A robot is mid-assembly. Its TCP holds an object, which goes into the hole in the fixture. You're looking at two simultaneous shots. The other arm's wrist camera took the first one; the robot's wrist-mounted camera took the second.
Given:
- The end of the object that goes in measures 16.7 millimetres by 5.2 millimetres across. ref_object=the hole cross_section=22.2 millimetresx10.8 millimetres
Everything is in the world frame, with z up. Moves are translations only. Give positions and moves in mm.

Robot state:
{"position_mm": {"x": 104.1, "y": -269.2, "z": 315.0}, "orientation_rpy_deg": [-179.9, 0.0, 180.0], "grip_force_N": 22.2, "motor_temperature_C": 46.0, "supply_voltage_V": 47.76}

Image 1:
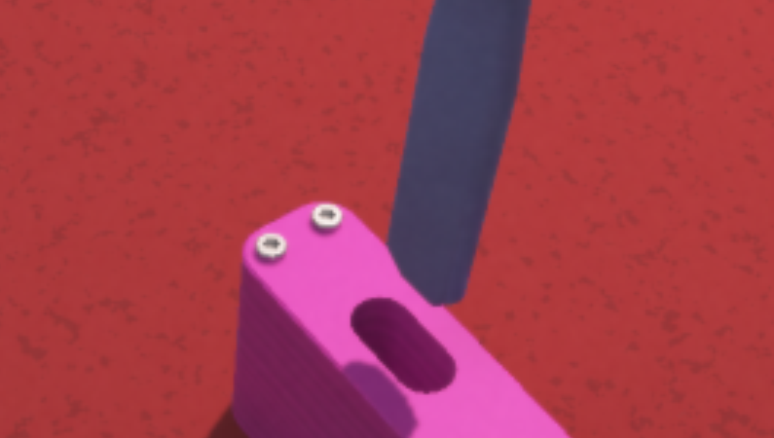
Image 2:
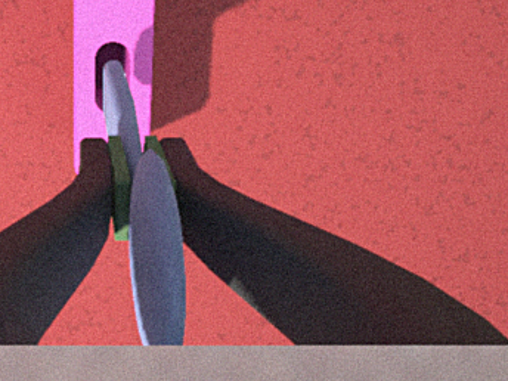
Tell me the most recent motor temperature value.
46.0 C
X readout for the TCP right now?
104.1 mm
